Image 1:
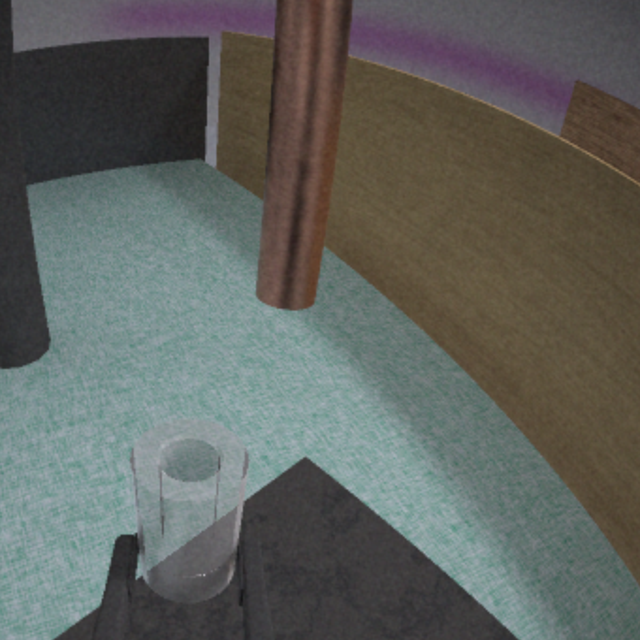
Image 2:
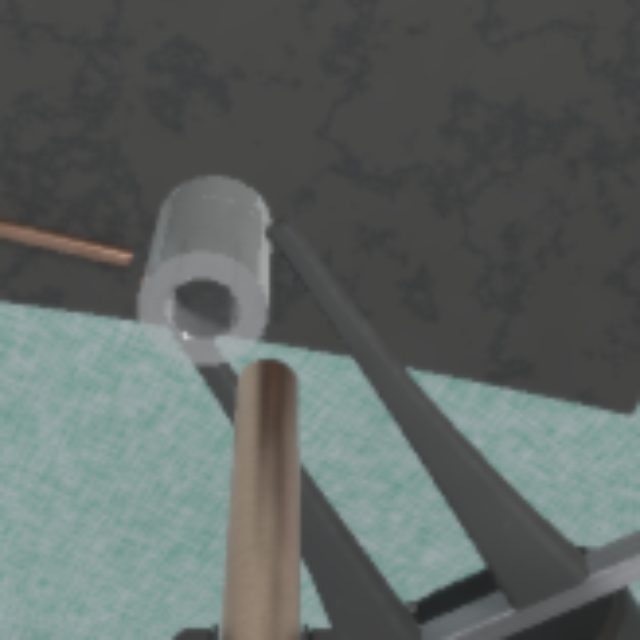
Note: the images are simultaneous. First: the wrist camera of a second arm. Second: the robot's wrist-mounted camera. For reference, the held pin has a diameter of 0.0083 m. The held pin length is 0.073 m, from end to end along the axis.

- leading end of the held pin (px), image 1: (285, 296)
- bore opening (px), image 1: (189, 457)
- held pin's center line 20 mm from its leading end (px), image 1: (301, 157)
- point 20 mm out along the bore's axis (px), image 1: (191, 364)
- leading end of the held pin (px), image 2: (267, 384)
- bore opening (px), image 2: (202, 310)
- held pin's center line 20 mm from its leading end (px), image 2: (265, 472)
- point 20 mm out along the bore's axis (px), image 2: (194, 374)
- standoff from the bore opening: 33.1 mm
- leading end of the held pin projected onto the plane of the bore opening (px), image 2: (271, 275)
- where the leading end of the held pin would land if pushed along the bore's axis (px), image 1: (261, 463)

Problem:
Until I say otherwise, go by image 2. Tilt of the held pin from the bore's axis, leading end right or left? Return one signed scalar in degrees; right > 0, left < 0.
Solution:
0

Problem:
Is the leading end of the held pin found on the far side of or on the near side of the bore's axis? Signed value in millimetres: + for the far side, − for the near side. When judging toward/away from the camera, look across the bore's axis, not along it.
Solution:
-7.4
